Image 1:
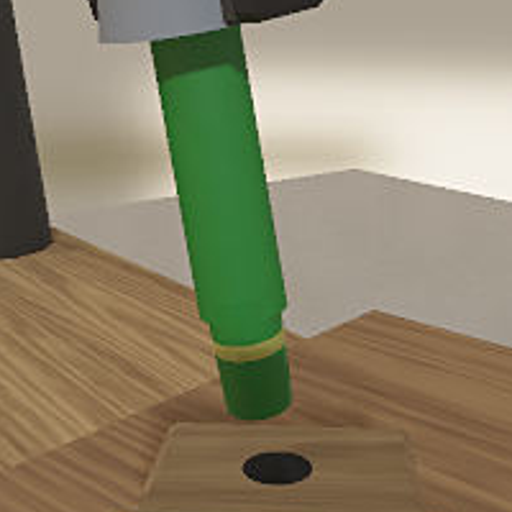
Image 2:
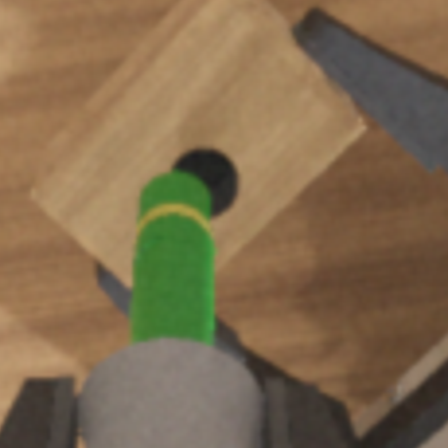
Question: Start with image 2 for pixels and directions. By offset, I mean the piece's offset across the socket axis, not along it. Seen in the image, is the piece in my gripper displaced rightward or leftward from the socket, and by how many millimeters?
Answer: Leftward, 4.9 mm

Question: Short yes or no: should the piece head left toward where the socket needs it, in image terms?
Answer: No

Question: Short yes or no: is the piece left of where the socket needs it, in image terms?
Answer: Yes

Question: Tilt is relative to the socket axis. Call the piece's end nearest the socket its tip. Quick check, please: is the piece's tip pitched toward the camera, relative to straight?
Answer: Yes

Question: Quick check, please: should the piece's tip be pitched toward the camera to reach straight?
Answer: No

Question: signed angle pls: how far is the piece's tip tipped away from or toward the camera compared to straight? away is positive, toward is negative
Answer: -10°
